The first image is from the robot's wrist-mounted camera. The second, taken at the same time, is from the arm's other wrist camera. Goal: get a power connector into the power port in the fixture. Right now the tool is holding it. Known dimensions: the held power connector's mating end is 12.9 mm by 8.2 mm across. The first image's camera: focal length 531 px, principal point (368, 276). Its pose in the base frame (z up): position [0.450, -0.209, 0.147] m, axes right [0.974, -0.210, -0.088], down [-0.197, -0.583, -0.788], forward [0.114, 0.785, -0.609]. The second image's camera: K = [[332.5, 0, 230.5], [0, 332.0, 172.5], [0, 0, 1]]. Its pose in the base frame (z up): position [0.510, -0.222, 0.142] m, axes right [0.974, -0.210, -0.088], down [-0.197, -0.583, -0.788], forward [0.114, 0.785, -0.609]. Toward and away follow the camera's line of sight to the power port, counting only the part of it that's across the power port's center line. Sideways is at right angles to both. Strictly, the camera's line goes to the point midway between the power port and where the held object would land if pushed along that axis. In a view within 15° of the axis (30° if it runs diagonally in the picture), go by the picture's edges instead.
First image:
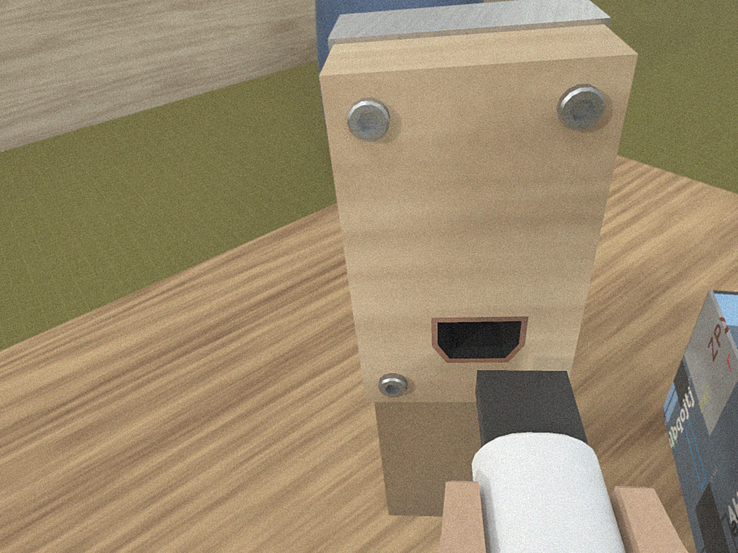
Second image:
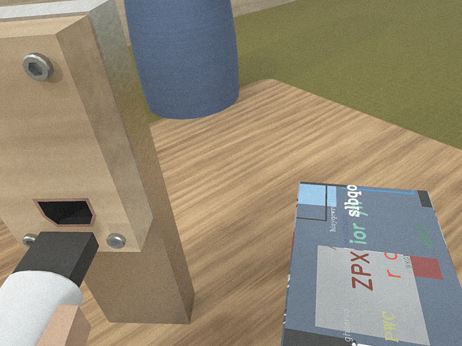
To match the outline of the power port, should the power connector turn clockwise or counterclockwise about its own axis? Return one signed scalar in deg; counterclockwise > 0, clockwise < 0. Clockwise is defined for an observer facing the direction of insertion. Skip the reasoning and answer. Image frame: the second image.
+1
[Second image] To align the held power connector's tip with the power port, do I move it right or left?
left
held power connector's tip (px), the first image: (518, 387)
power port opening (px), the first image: (478, 340)
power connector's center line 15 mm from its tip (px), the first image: (535, 476)
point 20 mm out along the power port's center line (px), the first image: (491, 444)
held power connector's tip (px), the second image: (73, 242)
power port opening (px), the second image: (67, 213)
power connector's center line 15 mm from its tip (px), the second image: (41, 298)
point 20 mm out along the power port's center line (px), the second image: (25, 278)
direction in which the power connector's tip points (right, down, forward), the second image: [0.07, -0.61, 0.79]
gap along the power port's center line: 9 mm
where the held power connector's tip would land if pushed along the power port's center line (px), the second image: (88, 216)
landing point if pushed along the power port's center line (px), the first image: (510, 345)
